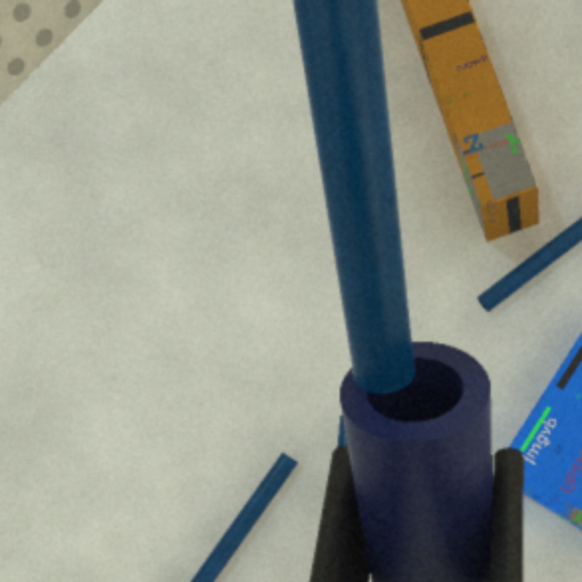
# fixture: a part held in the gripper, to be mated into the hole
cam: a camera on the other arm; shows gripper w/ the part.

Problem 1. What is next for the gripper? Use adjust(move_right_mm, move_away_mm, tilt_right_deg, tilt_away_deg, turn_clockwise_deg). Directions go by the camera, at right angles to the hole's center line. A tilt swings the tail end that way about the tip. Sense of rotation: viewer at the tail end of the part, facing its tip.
adjust(3.0, -2.6, 0, 0, 0)

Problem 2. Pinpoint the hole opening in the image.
(415, 389)

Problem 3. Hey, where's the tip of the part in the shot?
(384, 373)

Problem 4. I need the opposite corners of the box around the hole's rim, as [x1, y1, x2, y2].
[366, 358, 463, 422]

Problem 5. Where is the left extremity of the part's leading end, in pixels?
(353, 376)

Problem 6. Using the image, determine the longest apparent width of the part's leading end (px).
62

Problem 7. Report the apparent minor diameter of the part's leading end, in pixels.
39

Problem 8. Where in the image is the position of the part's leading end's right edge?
(414, 370)

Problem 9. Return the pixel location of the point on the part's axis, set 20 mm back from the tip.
(361, 201)

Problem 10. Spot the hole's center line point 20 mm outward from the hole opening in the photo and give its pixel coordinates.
(398, 217)

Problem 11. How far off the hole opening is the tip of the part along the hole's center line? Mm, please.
0 mm

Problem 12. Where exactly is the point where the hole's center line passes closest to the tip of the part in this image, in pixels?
(414, 386)

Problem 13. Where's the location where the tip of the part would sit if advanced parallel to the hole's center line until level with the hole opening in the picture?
(384, 376)

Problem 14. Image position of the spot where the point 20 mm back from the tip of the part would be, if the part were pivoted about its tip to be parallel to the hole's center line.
(362, 201)

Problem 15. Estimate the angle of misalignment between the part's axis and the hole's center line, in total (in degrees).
0.4
